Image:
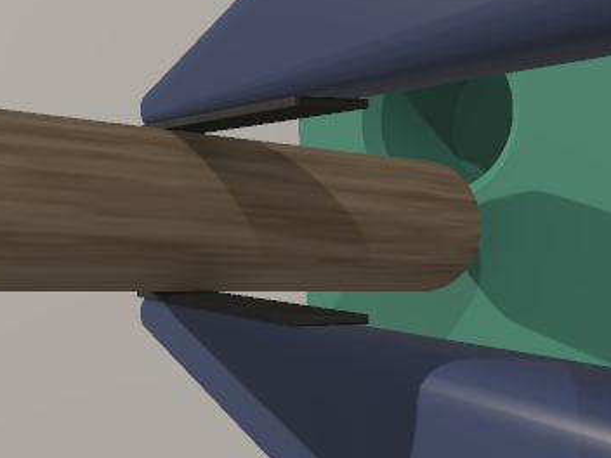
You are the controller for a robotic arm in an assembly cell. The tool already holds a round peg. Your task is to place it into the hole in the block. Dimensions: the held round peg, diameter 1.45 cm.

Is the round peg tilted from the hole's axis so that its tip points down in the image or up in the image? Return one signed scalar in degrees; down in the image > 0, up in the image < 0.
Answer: 2

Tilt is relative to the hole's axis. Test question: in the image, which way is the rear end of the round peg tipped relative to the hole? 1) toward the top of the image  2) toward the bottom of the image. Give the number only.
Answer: 1

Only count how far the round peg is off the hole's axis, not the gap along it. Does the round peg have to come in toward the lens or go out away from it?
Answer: out

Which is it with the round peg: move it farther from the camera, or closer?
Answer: Move it farther from the camera, 3 mm.

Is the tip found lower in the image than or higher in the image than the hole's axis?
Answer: Lower
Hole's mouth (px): (435, 114)
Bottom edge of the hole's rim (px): (429, 190)
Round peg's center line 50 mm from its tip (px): (89, 205)
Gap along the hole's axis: 3 mm
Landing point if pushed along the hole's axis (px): (449, 227)
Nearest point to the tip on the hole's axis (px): (418, 112)
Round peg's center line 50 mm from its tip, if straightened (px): (89, 224)
